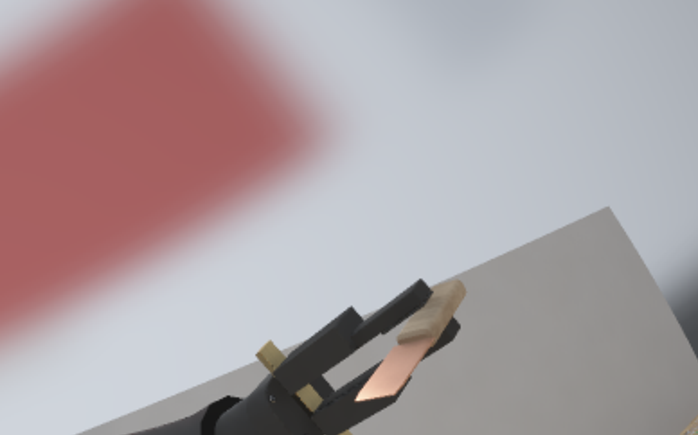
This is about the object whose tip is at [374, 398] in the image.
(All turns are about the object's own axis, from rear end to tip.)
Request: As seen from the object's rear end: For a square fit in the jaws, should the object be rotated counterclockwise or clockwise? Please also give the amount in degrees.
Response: 17 degrees clockwise

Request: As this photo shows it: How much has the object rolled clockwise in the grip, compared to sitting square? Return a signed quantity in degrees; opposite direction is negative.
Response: 17

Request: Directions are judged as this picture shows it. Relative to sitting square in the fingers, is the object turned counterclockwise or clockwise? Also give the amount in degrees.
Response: 17 degrees clockwise

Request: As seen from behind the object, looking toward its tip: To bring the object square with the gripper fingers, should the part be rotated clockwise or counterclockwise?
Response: clockwise
